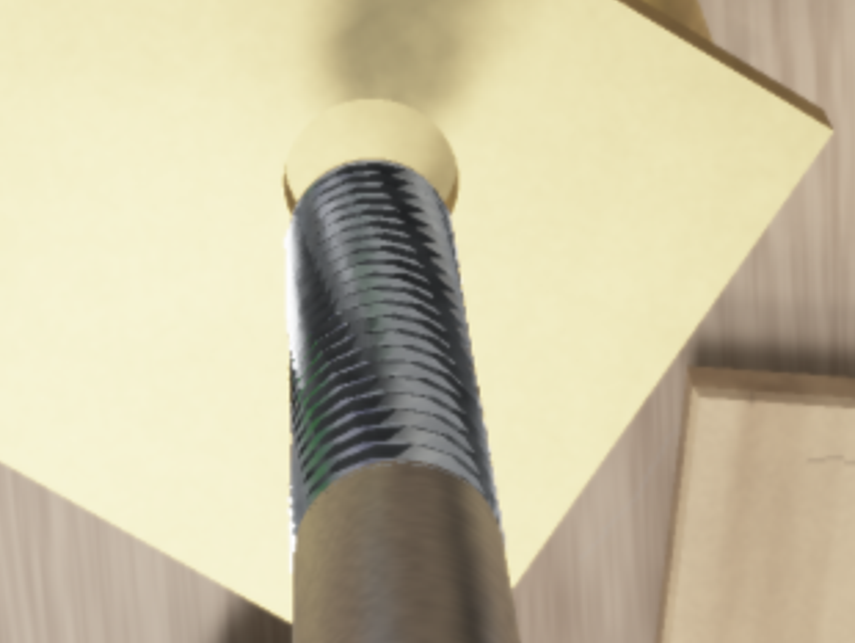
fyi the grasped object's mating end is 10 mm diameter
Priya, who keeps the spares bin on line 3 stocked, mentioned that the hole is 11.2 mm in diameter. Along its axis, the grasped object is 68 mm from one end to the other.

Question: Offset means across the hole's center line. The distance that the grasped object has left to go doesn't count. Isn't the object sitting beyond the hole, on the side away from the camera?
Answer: No

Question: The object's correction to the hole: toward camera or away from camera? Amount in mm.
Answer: Away from camera, 1.5 mm.

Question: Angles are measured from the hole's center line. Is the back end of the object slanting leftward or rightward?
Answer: It slants rightward.
